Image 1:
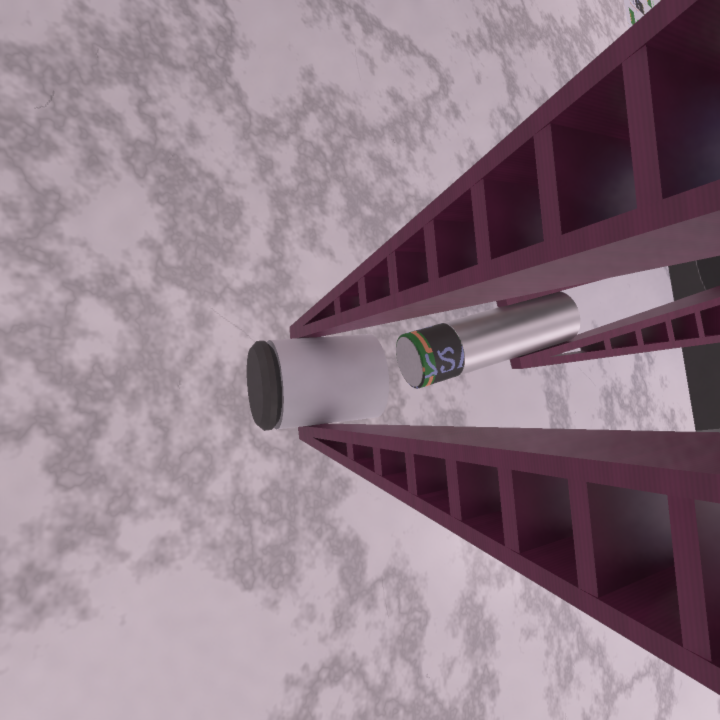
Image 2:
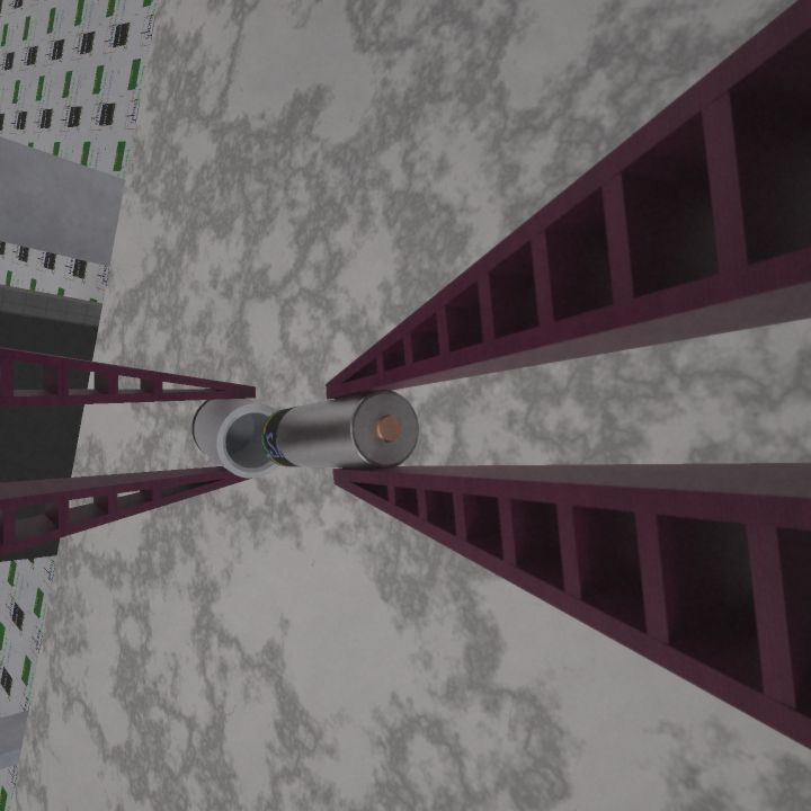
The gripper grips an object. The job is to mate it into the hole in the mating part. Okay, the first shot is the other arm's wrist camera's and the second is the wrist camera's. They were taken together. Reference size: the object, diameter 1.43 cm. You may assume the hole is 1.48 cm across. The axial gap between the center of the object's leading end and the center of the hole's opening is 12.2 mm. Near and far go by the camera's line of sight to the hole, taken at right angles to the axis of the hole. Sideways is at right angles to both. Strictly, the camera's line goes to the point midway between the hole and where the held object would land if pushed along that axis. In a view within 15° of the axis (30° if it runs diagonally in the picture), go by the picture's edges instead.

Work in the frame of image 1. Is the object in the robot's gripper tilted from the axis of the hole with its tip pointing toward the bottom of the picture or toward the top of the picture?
down
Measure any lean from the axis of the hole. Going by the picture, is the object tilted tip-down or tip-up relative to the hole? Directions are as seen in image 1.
tip-down
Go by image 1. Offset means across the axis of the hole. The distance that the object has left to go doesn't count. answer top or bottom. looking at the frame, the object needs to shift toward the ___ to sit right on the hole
bottom
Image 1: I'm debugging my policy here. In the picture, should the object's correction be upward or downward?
Downward
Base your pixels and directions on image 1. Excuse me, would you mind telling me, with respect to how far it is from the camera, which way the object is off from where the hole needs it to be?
Too far from the camera
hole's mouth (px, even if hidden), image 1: (371, 375)
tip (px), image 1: (408, 361)
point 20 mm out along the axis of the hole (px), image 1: (445, 369)
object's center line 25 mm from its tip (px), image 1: (490, 337)
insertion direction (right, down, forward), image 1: [-0.93, 0.07, -0.37]
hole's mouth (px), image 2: (254, 441)
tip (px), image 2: (288, 437)
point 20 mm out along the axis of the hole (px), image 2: (282, 454)
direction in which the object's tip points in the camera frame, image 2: [-0.51, 0.07, 0.86]
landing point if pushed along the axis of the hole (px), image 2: (271, 430)
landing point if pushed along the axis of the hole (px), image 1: (363, 365)
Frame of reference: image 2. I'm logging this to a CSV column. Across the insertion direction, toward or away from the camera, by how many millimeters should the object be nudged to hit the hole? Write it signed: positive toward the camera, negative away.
2.8
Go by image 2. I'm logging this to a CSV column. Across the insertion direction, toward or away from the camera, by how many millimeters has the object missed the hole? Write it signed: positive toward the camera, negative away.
-2.8
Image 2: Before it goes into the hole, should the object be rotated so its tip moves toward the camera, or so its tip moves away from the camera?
It should be rotated so its tip moves toward the camera.
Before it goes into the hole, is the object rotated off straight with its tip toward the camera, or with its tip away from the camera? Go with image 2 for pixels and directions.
It's rotated with its tip away from the camera.
